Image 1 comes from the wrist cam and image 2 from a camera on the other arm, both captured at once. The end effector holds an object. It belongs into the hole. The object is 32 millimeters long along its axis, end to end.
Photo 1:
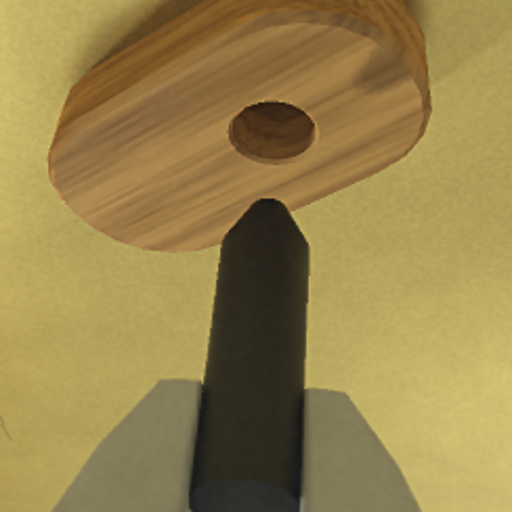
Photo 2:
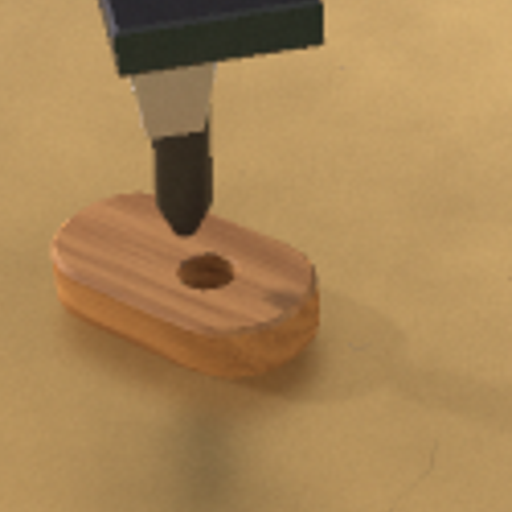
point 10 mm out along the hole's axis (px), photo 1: (268,203)
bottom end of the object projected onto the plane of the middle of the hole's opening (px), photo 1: (272,152)
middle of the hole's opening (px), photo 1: (273,134)
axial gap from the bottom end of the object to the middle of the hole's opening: 8.5 mm
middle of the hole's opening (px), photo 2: (207,271)
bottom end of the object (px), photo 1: (268,210)
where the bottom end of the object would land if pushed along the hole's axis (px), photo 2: (189,274)
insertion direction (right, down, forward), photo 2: [0.07, 0.73, 0.68]
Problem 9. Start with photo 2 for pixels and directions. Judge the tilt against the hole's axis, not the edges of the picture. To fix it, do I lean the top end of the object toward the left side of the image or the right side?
Left side
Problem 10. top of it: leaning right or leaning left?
right
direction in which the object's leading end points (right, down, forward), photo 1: [0.06, -0.65, 0.75]
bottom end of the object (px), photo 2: (185,230)
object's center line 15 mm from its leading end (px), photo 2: (182,147)
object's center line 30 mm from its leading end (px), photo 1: (246,479)
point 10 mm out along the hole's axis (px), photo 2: (202,219)
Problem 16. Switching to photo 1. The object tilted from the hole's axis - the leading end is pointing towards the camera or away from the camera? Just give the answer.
away
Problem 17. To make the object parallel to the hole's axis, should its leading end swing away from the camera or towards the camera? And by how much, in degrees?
towards, 3.3°
